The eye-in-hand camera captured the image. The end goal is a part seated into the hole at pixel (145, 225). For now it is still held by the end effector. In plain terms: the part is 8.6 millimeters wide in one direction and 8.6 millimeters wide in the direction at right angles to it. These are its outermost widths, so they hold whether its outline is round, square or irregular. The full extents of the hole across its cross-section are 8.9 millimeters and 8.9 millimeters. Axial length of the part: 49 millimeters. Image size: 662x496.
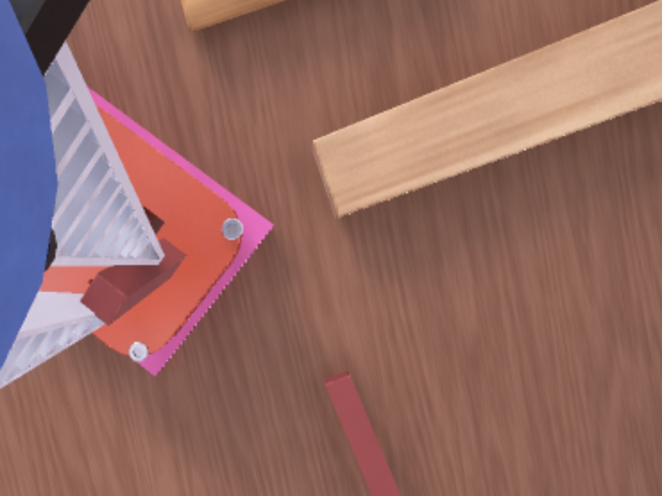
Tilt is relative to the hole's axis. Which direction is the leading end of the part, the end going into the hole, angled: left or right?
right
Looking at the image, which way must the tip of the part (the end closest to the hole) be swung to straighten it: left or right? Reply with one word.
left
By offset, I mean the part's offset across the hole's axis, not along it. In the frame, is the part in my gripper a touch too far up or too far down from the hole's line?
down
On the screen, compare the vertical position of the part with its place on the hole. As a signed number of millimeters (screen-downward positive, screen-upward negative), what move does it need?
-9.9 mm
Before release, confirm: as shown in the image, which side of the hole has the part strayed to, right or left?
Right
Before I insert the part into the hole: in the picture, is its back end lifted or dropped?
Dropped
